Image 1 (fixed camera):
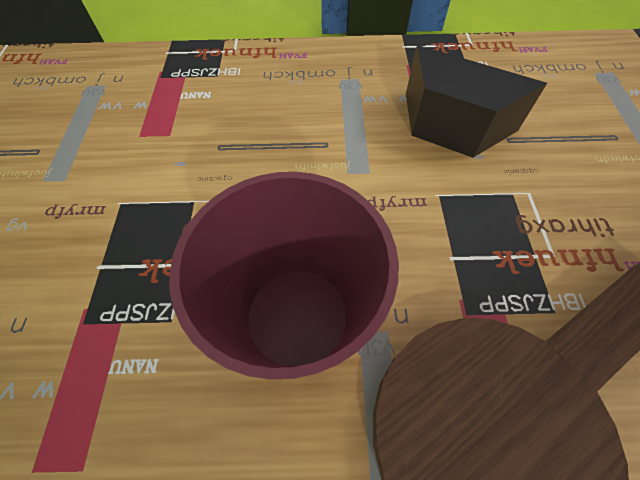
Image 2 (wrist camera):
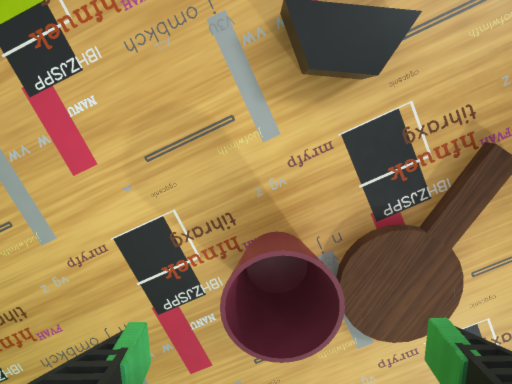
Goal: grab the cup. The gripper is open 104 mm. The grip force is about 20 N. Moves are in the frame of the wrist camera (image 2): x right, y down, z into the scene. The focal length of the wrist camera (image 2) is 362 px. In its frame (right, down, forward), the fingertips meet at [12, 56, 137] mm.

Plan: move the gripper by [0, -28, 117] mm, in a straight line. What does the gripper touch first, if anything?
Nothing

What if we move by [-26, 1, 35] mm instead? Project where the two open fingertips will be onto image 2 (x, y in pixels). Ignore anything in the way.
[116, 313] and [336, 310]

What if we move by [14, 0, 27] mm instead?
[197, 317] and [428, 314]

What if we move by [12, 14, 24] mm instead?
[191, 352] and [426, 349]
